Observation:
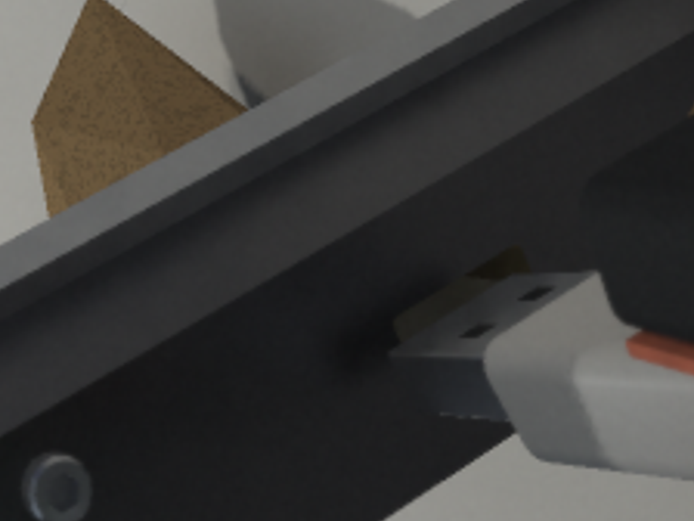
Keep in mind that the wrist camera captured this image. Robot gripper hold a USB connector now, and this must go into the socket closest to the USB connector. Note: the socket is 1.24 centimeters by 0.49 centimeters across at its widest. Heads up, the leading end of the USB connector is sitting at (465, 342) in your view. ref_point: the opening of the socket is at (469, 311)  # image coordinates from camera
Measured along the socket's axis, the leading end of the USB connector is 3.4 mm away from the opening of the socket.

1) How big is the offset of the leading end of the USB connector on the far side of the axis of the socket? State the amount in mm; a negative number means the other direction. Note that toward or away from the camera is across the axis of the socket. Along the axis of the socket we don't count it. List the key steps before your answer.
Tip at (465, 342), socket at (469, 311)
Gap along the axis ≈ 3.4 mm
Pushed straight in, it lands at (429, 334)
Its miss has a component of 37.3 px closer to the camera
Scale that way ≈ 11.87 px/mm
Offset = 37.3 / 11.87 = 3.1 mm
So: -3.1

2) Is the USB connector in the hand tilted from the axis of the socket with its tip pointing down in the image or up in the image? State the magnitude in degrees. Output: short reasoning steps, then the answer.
Tip at (465, 342)
10 mm back along its center line: (575, 345)
If it were straight, that would be at (585, 367)
The difference has a component of 20.0 px up in the image
At about 16.32 px/mm, that's 20.0 / 16.32 = 1.2 mm
Its tail end leans asin(1.2 / 10) = 7° that way, so its tip points down in the image
So: 7 degrees down

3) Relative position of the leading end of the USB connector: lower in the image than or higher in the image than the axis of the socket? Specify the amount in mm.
2.1 mm lower

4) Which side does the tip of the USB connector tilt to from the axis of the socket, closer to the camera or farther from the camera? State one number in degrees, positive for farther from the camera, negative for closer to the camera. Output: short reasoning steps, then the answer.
If it were straight, the USB connector would be seen about 42° from end-on
It's seen about 38° from end-on
Its tail end leans 42 - 38 = 4° closer to the camera, so its tip points farther from the camera
So: 4
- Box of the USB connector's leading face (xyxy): [384, 273, 544, 414]
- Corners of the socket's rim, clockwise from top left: (390, 320), (518, 241), (545, 303), (418, 383)
